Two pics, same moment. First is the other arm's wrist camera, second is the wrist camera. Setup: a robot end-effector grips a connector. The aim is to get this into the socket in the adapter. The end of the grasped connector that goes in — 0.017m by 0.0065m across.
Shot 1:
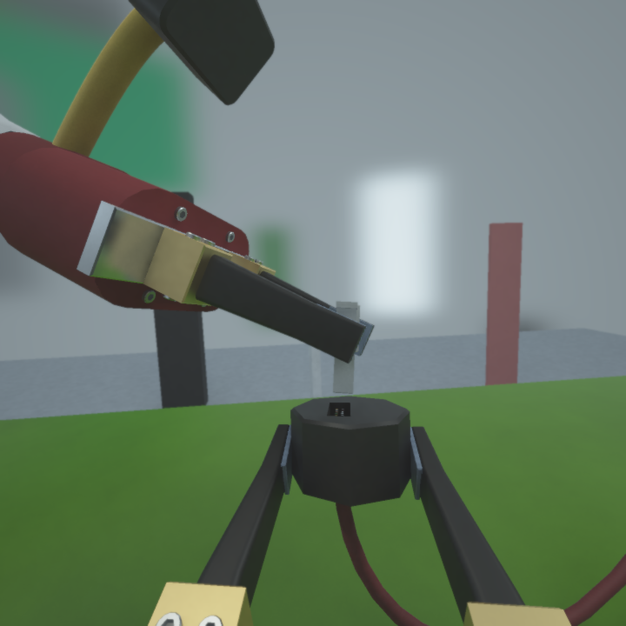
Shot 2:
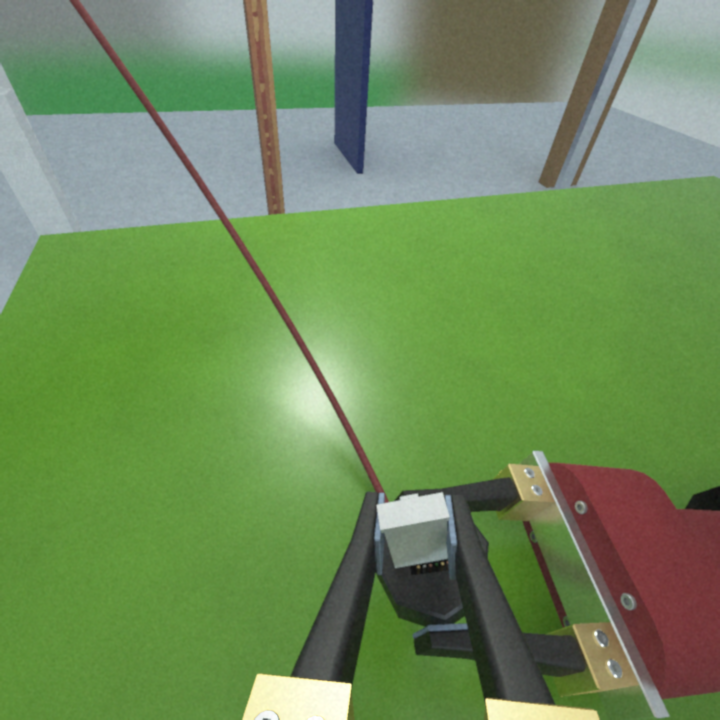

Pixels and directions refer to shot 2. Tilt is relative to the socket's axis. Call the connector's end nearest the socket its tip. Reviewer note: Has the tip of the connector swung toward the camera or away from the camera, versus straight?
The tip has swung 2° toward the camera.
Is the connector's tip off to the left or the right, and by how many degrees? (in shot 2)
The right, 5°
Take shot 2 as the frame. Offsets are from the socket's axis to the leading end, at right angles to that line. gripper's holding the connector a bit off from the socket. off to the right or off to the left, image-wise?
to the left
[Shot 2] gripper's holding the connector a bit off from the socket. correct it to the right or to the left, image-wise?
to the right
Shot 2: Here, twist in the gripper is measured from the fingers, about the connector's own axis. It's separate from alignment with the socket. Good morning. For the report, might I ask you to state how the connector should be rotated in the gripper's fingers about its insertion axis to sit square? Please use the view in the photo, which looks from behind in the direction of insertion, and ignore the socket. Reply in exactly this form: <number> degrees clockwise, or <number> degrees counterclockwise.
12 degrees clockwise
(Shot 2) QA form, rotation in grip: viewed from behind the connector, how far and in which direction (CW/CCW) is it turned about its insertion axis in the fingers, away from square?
12° CCW
